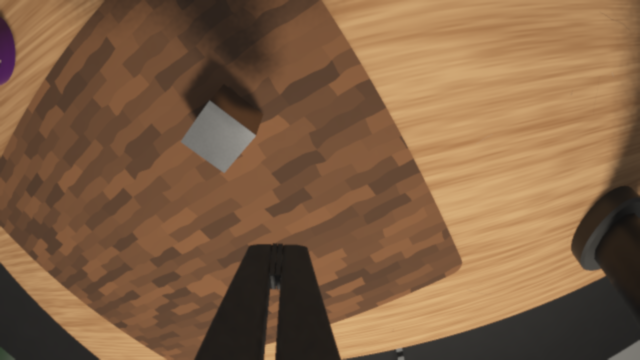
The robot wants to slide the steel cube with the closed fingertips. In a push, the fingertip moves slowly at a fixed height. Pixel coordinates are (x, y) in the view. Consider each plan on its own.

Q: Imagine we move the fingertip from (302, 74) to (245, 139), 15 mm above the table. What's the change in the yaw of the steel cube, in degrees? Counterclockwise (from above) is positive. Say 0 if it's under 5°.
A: -40

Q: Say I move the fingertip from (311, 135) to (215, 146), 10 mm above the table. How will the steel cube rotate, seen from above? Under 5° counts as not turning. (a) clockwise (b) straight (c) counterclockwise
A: a

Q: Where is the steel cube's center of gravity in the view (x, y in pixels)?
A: (223, 127)
